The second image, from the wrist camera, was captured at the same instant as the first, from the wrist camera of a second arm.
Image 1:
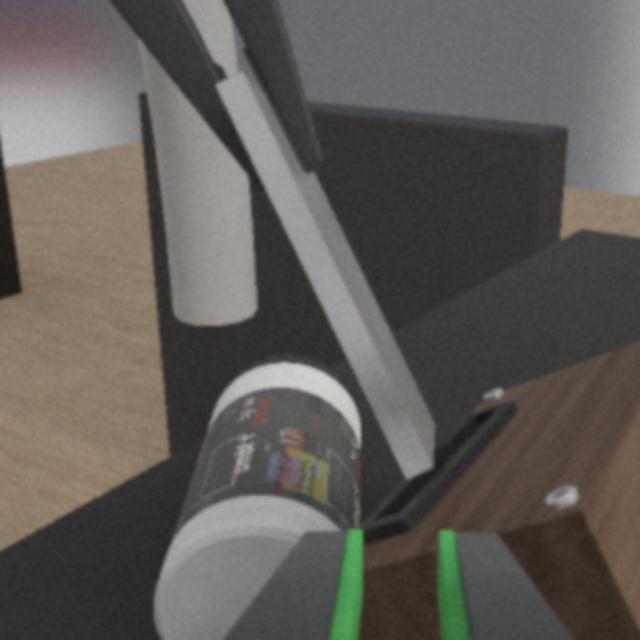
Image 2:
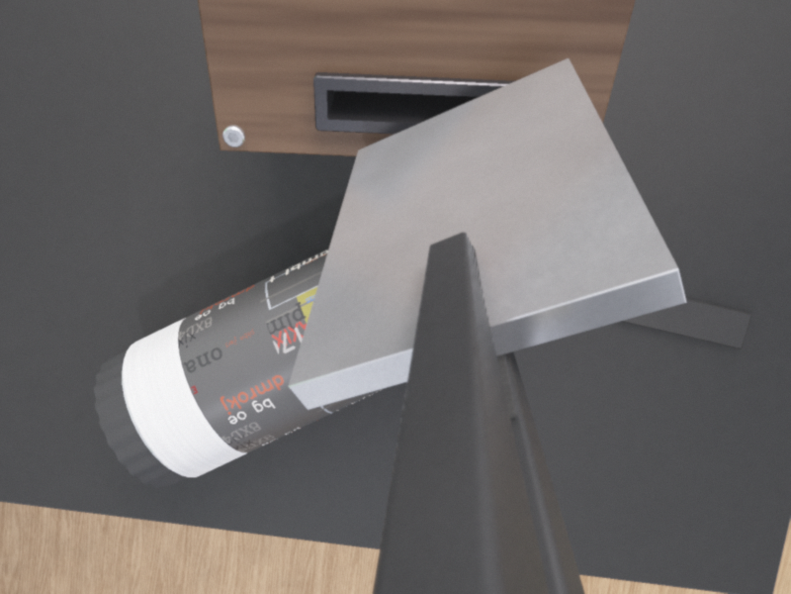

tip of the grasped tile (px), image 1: (422, 449)
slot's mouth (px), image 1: (441, 458)
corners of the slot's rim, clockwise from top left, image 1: (474, 415), (499, 406), (399, 513), (370, 522)
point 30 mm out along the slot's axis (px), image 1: (390, 358)
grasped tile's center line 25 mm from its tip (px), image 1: (381, 362)
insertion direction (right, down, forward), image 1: [0.45, 0.89, 0.12]
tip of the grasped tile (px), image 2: (461, 117)
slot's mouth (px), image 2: (439, 109)
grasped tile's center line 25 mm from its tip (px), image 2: (462, 153)
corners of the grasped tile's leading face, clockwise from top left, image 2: (358, 150), (568, 57), (575, 80), (368, 168)
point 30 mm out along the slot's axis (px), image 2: (445, 151)
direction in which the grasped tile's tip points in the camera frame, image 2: [0.08, -0.62, 0.78]
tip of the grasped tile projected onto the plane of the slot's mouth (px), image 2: (459, 110)
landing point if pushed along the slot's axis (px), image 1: (432, 468)

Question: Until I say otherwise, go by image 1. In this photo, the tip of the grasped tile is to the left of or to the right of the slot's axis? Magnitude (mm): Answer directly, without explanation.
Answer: left, 3 mm

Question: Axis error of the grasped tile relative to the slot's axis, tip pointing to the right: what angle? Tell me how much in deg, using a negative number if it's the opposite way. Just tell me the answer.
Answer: -1

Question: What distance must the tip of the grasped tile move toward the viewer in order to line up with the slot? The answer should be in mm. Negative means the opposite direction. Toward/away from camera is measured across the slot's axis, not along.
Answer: -5

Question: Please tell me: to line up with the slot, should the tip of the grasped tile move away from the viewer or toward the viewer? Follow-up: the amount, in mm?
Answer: away, 5 mm

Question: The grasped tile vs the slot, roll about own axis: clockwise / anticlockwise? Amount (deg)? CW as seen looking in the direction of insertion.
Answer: anticlockwise, 28°

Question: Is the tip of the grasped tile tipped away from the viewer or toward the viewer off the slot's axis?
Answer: toward
